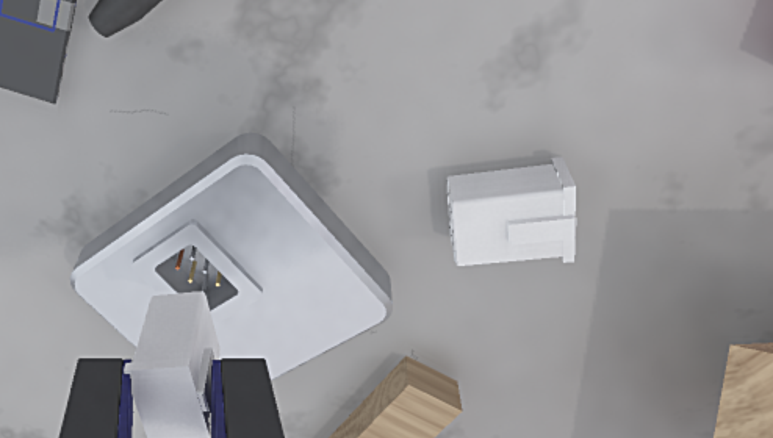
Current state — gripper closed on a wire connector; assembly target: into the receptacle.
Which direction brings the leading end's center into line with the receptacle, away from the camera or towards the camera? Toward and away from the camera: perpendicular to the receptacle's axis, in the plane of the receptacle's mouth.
Away
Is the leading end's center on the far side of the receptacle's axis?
No
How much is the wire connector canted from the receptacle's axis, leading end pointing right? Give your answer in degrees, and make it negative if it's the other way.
0
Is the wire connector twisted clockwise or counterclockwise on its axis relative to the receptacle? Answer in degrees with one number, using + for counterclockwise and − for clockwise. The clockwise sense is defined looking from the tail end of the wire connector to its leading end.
-29
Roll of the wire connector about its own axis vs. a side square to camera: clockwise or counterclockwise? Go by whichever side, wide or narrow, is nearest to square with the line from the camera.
Counterclockwise
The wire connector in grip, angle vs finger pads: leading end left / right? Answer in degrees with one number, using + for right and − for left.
+9
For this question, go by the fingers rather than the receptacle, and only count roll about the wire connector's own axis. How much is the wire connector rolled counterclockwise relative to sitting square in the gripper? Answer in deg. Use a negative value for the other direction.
+14
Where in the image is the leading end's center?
(186, 324)
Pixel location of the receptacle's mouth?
(196, 280)
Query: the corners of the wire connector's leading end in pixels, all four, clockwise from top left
(149, 295), (204, 289), (221, 352), (168, 356)
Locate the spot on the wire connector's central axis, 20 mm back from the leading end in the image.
(169, 397)
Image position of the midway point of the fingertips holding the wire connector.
(171, 385)
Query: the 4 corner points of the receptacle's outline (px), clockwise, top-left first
(152, 268), (191, 242), (240, 292), (201, 316)
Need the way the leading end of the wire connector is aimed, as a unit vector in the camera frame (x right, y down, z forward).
[0.16, -0.55, 0.82]
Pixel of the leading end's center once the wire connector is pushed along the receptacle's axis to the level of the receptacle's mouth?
(198, 269)
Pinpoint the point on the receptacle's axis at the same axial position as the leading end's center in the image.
(184, 336)
